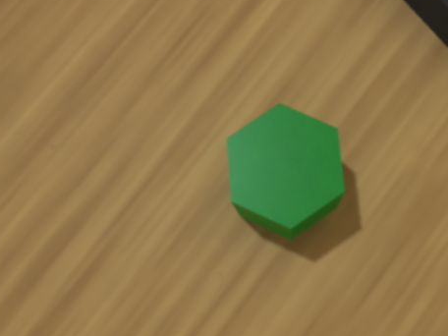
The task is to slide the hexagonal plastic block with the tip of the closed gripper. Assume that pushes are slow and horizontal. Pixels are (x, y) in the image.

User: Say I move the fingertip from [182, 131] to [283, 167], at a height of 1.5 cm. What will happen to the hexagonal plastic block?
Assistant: It slides, and turns clockwise by about 10° (seen from above).
